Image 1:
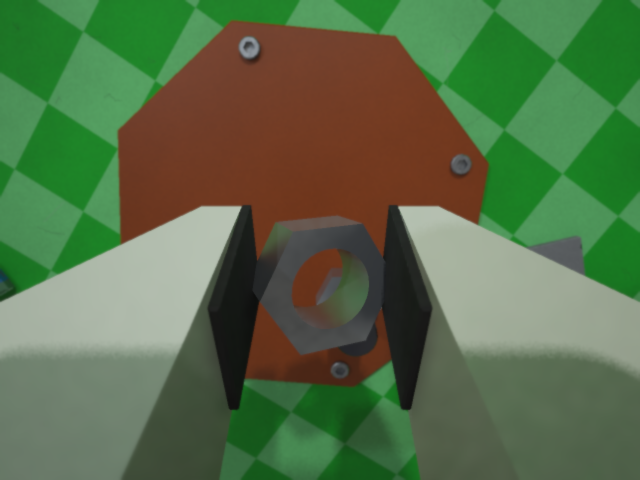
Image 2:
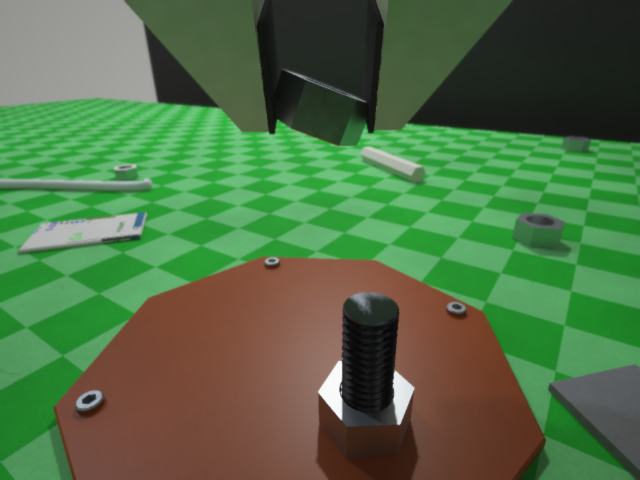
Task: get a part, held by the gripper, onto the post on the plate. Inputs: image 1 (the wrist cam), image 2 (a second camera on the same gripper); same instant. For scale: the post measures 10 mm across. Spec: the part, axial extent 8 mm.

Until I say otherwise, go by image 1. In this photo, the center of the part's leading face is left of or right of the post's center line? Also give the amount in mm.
Left, 7.0 mm

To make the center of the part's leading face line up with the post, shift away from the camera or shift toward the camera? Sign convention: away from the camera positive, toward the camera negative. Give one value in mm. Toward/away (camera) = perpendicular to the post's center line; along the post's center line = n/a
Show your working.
Image 1: leading end at [309, 272], post at [356, 337]
Image 2: leading end at [313, 130], post at [370, 306]
Let g be the gap along the axis, d the offset away from image 1's camera, and s the offset to the right in image 1
s ≈ -7.0 mm
In image 1 it looks -10.3 mm out along the axis: 0.46 g + 0.89 d + 0.07 s = -10.3
In image 2 it looks 33.3 mm out along the axis: 0.82 g - 0.55 d + 0.14 s = 33.3
Solving: g = 25.6 mm, d = -24.2 mm
=> 24.2

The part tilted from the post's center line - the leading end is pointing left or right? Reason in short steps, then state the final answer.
Leading end at [309, 272]
10 mm back along its center line: [336, 293]
If it were straight, that would be at [307, 297]
The difference has a component of 28.9 px right
At about 8.14 px/mm, that's 28.9 / 8.14 = 3.6 mm
Its back end leans asin(3.6 / 10) = 21° that way, so its leading end points left
=> Left
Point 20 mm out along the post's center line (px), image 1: [366, 391]
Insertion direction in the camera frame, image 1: [0.00, -0.22, 0.97]
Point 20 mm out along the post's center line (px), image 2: [376, 194]
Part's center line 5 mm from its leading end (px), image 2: [322, 105]
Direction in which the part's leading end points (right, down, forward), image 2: [-0.34, 0.86, 0.37]
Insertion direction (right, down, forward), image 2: [0.01, 0.91, 0.43]
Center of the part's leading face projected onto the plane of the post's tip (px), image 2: [315, 247]
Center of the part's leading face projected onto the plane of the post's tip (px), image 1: [312, 235]
